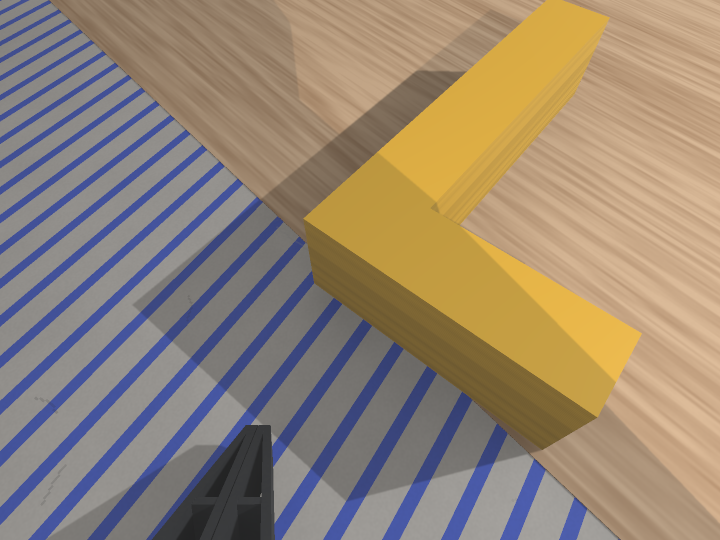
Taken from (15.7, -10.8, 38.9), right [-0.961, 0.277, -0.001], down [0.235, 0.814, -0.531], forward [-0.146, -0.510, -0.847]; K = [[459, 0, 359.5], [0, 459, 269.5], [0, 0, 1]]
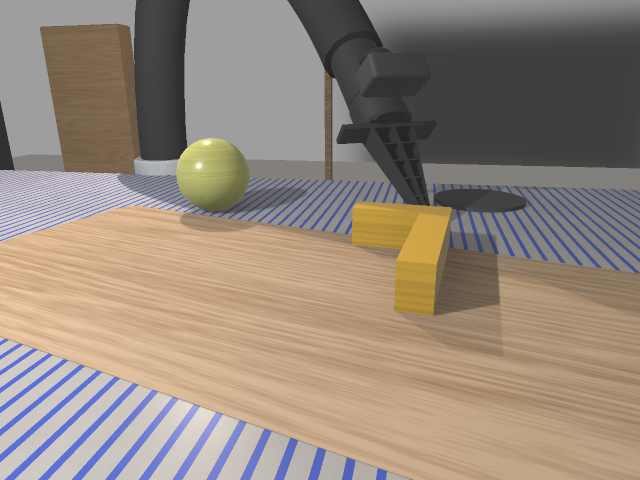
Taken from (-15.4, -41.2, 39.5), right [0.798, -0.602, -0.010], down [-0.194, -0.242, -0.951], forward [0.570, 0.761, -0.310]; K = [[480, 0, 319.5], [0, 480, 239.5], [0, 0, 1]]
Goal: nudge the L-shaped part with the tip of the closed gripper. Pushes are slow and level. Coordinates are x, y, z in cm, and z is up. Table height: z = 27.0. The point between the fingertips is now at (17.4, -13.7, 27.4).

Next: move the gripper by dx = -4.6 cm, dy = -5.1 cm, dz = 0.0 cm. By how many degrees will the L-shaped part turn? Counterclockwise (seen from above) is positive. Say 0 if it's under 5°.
-10

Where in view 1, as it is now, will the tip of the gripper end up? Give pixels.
(379, 234)

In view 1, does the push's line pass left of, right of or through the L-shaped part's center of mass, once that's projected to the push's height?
Left of it
